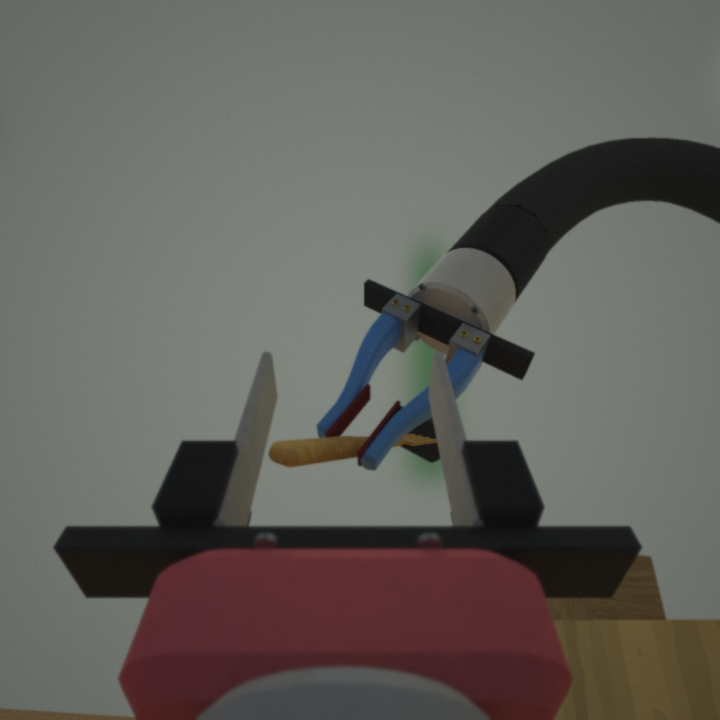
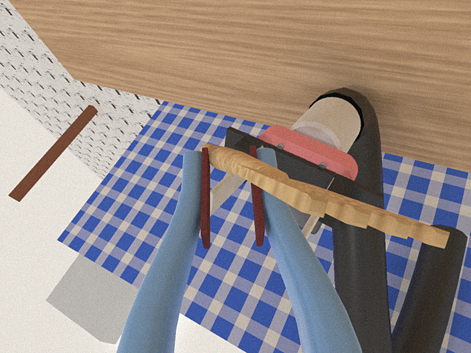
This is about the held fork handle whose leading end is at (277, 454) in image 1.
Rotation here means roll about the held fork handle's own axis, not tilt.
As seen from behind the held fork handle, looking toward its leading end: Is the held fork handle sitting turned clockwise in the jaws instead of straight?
Yes
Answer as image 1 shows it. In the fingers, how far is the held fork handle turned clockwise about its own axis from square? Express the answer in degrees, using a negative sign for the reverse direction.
-18
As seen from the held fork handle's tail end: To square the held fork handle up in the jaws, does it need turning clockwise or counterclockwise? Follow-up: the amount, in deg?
18° counterclockwise
